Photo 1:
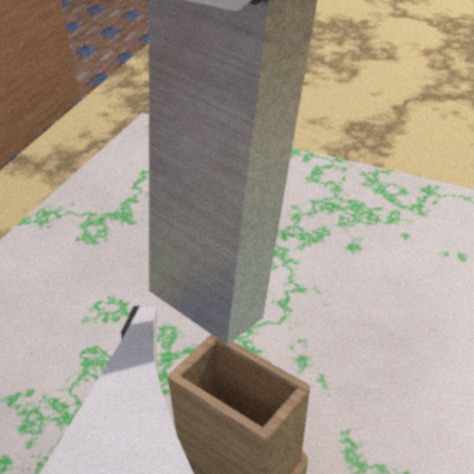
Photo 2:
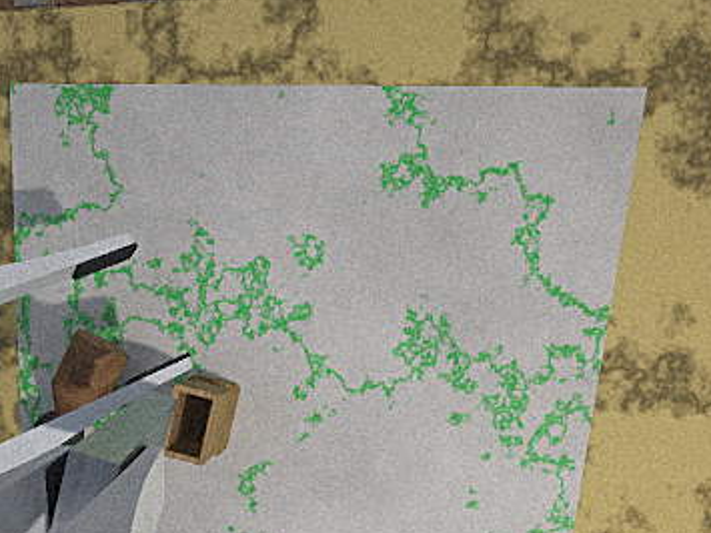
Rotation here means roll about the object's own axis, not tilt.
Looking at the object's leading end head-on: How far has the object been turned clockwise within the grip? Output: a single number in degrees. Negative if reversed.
-17.1
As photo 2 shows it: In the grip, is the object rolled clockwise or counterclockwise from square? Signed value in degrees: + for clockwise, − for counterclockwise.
+17.1
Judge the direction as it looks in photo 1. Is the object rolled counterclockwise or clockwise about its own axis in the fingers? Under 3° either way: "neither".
Clockwise
